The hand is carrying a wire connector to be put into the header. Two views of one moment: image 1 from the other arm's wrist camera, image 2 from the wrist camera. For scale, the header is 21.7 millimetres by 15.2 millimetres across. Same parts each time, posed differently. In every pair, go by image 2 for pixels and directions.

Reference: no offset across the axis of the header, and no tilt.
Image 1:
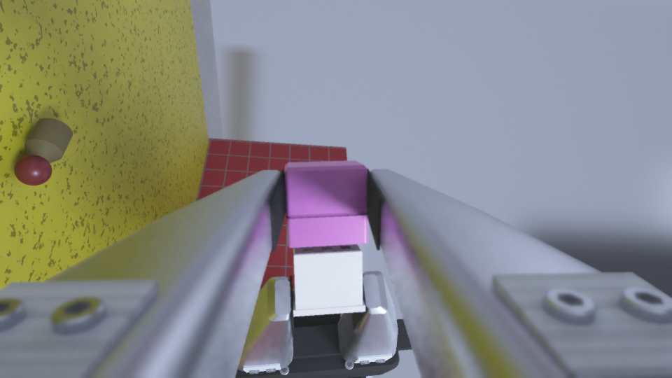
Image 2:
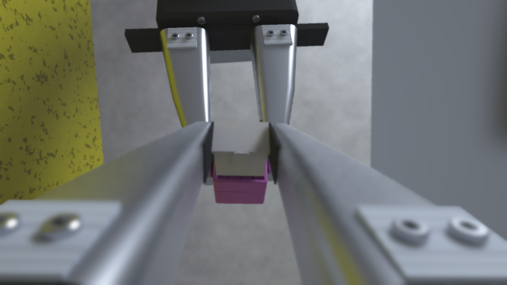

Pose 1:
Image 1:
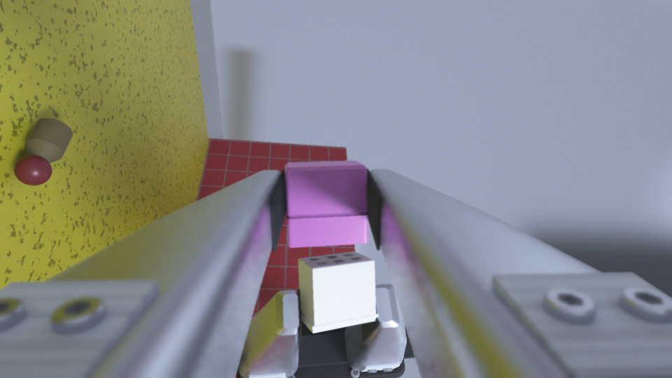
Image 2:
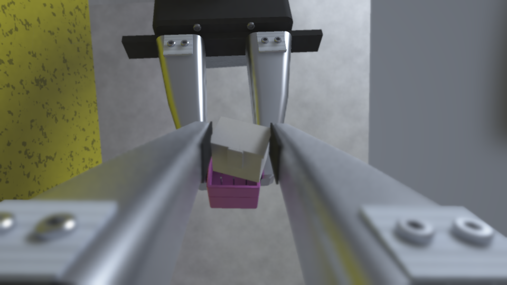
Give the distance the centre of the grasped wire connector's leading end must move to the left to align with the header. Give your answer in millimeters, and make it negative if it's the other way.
+3

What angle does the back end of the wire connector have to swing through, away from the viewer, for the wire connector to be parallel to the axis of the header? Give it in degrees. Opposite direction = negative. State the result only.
-5

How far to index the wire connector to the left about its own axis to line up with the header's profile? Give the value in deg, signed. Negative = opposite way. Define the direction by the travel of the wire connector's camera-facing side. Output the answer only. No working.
-16

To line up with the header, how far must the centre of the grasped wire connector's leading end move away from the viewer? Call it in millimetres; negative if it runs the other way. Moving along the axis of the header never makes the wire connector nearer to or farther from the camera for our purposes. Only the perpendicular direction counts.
+1
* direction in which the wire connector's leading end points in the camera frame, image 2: [-0.04, 0.66, 0.75]
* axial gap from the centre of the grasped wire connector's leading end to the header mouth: 8 mm

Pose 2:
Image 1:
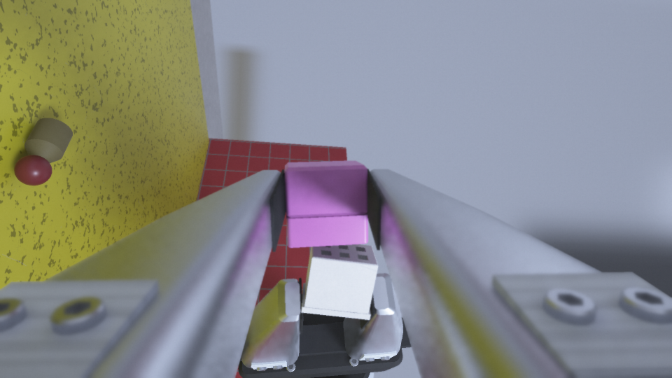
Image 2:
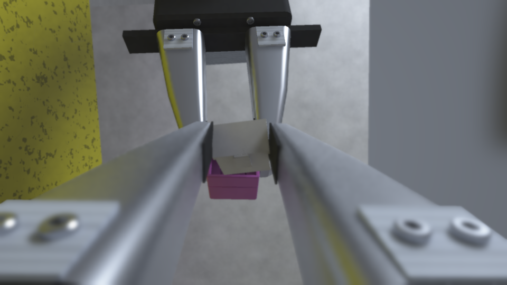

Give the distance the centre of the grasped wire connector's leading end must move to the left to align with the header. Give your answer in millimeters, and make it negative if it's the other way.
+6

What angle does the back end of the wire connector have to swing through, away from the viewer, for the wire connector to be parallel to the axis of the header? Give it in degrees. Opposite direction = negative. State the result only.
+9

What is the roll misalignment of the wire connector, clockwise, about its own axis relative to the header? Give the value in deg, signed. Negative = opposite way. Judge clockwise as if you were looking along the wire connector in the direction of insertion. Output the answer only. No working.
-3

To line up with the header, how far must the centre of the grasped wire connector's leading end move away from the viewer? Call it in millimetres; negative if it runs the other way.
+2
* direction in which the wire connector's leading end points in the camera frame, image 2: [0.12, 0.46, 0.88]
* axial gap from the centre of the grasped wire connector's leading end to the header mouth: 5 mm

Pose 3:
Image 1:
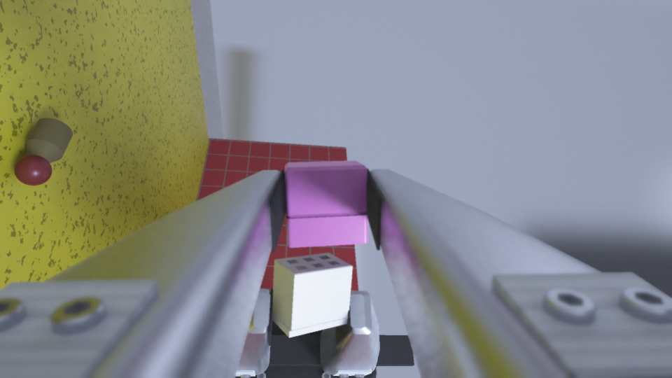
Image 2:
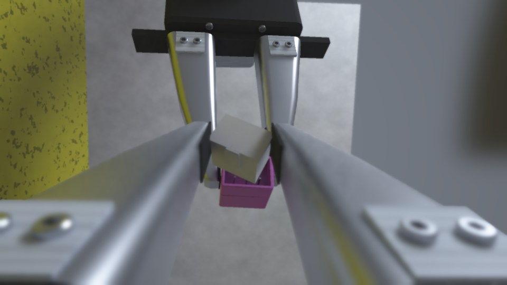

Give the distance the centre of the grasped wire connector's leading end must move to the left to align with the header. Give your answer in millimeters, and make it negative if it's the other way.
-4

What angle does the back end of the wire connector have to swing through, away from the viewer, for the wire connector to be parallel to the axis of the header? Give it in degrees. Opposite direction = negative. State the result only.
+1

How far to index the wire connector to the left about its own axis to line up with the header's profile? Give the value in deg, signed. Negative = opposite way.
-26

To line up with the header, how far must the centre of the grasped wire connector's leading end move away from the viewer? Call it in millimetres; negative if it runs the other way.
+1
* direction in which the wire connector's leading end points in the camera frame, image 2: [-0.04, 0.59, 0.81]
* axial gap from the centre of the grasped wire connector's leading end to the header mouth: 8 mm

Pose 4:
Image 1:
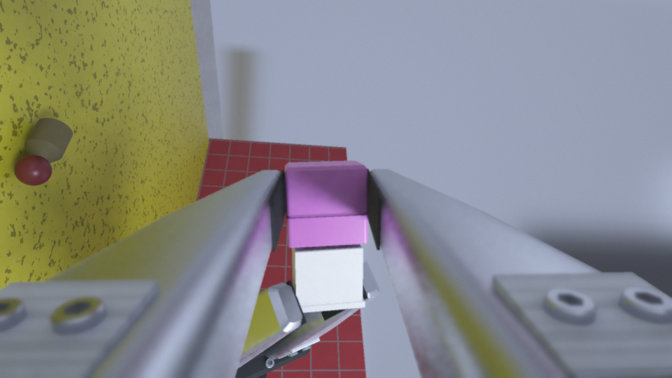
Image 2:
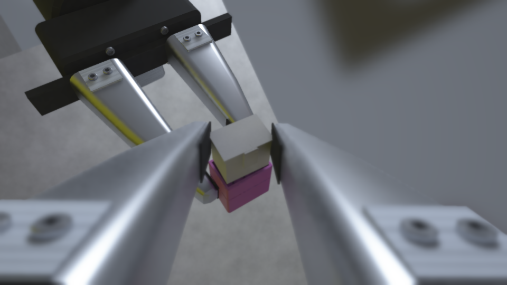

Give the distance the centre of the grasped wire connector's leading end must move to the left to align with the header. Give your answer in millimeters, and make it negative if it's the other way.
0

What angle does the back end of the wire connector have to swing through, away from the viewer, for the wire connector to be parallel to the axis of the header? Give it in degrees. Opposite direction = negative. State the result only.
+2

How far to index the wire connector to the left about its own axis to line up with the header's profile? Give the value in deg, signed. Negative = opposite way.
-3

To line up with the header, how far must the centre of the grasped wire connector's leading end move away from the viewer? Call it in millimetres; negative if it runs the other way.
0
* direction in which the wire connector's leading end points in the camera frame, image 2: [-0.04, 0.59, 0.81]
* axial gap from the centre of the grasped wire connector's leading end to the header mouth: 1 mm
